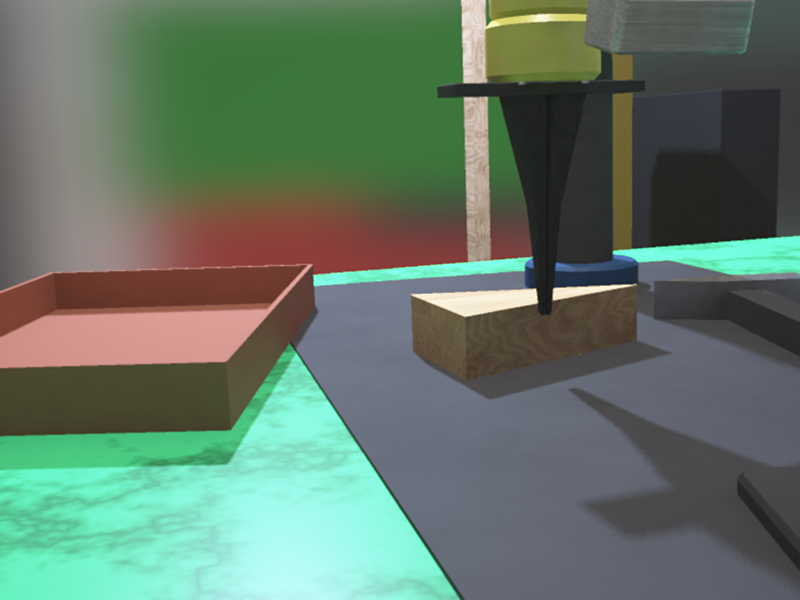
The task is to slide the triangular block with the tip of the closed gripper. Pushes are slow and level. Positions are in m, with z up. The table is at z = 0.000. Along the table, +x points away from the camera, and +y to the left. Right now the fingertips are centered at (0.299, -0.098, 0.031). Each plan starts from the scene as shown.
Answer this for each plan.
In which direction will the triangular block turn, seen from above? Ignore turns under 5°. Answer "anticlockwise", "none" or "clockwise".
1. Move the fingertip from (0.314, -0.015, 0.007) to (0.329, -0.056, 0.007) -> none
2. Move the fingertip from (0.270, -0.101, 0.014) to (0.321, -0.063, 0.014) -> clockwise
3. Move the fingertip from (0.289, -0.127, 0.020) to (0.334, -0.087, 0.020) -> none
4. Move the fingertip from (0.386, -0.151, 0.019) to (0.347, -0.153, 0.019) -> clockwise
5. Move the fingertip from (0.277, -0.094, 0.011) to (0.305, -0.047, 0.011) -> clockwise
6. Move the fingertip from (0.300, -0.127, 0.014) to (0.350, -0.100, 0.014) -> anticlockwise
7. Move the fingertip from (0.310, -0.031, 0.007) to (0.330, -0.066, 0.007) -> none
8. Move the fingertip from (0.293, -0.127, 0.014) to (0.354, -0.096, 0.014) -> anticlockwise
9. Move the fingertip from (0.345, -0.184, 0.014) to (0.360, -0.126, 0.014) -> anticlockwise
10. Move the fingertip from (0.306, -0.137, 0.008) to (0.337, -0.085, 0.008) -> none
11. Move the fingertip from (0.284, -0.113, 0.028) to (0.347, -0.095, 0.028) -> anticlockwise
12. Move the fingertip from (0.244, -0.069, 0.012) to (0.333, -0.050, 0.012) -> clockwise
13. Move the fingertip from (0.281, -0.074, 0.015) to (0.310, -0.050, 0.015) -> clockwise
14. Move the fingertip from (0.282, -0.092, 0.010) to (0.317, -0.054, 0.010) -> clockwise
